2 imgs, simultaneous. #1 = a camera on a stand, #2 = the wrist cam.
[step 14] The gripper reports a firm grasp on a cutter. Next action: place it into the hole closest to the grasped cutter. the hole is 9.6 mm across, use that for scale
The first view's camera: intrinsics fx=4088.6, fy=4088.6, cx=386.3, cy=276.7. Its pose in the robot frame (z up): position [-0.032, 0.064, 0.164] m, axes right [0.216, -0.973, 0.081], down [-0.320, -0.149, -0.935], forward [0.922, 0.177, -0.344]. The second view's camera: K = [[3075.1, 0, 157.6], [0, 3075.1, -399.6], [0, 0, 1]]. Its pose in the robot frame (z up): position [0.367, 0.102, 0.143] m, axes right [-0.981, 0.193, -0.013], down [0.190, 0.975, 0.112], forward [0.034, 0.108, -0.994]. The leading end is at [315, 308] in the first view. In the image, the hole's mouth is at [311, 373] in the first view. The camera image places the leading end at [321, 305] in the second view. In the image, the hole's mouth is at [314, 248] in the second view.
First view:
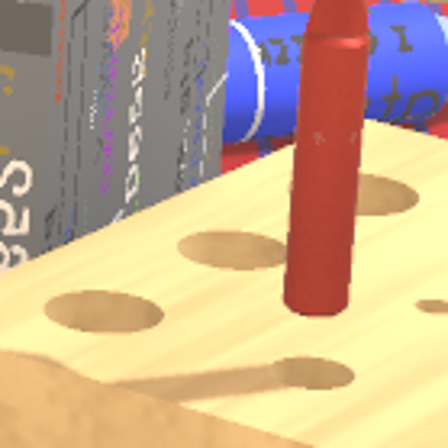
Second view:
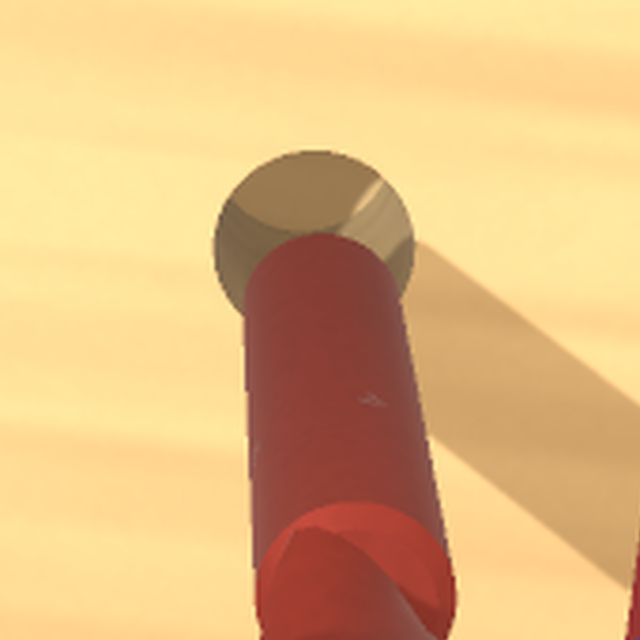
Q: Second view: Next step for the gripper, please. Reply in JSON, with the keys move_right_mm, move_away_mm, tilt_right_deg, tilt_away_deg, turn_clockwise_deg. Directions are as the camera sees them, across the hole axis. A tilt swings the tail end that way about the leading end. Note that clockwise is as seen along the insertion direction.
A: {"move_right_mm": 0.0, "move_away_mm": -0.2, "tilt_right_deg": 0, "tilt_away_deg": 0, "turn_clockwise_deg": 0}
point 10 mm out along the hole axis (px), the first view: [318, 286]
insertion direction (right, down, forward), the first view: [-0.08, 0.94, 0.34]
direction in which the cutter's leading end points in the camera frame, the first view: [-0.08, 0.94, 0.34]
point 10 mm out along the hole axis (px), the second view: [322, 320]
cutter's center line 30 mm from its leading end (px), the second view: [354, 591]
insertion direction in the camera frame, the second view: [0.01, -0.11, 0.99]
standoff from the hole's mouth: 0.0075 m
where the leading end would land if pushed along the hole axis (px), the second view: [314, 251]
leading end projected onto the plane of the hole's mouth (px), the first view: [309, 372]
